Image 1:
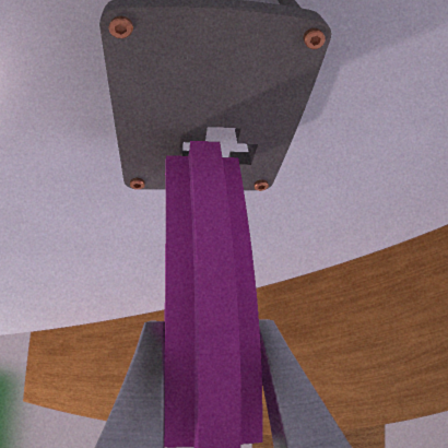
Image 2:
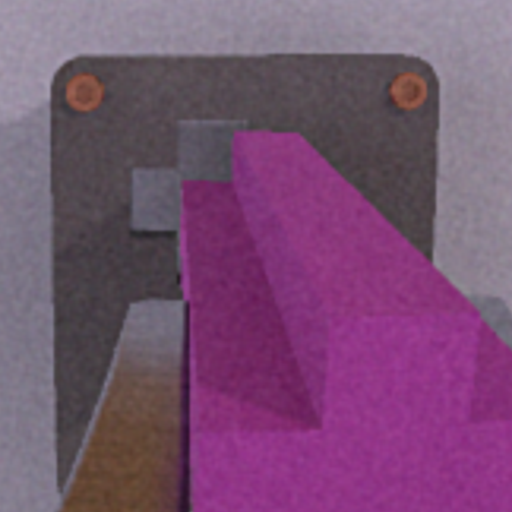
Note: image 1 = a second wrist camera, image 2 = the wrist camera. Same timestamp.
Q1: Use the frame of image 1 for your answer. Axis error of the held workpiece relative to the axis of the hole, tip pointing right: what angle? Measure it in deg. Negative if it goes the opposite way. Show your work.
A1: Tip at x=201, y=165
50 mm back along its center line: x=209, y=310
If it were straight, that would be at x=209, y=310
The difference has a component of 0.0 px left
At about 3.65 px/mm, that's 0.0 / 3.65 = 0.0 mm
Its back end leans asin(0.0 / 50) = 0° that way
Answer: 0
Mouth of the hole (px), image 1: x=219, y=153
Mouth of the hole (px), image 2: x=214, y=204
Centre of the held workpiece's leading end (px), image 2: x=262, y=212
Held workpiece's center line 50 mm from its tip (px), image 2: x=310, y=318
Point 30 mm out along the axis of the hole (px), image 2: x=225, y=253
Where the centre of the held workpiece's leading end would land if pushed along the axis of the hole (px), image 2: x=258, y=204
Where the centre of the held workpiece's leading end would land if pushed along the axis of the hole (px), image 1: x=199, y=153
